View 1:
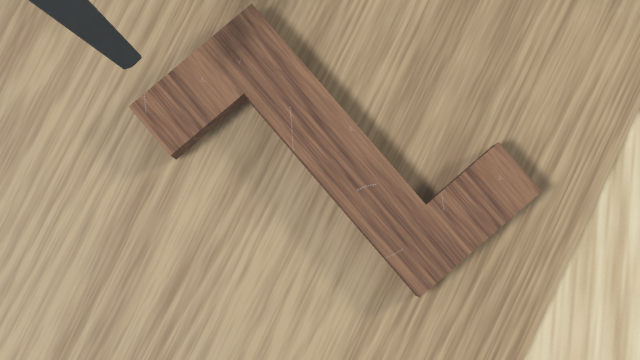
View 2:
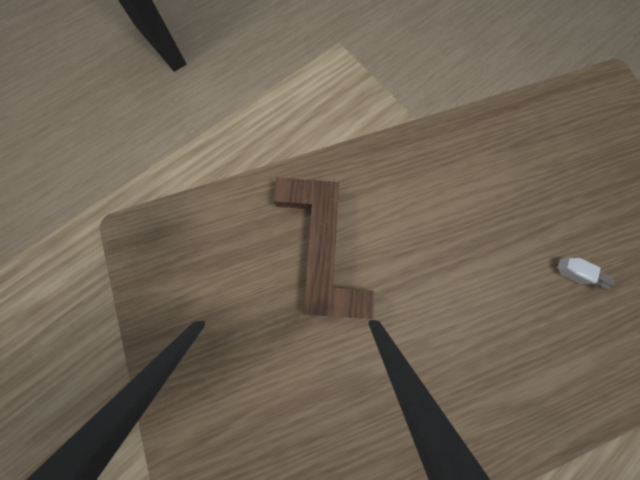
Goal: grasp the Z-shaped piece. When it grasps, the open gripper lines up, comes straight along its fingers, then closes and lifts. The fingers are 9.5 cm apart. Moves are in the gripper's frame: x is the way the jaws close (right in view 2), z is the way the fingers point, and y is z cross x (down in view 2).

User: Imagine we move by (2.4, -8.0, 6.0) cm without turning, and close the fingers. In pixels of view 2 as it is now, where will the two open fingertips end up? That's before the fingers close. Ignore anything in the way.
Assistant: (262, 181) and (389, 183)

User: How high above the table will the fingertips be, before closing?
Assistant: 4.0 cm

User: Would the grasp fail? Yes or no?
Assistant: Yes

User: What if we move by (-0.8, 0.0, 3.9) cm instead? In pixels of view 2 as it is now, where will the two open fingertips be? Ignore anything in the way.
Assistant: (215, 293) and (346, 293)

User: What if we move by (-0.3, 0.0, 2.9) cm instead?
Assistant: (217, 300) and (354, 300)

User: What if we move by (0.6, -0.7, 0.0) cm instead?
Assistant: (213, 312) and (378, 311)

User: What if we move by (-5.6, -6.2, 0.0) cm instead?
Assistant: (82, 215) and (269, 217)

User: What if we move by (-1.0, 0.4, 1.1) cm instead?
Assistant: (196, 318) and (348, 317)

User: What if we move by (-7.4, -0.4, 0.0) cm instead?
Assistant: (69, 317) and (240, 316)

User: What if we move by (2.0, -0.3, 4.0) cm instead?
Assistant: (254, 289) and (383, 289)
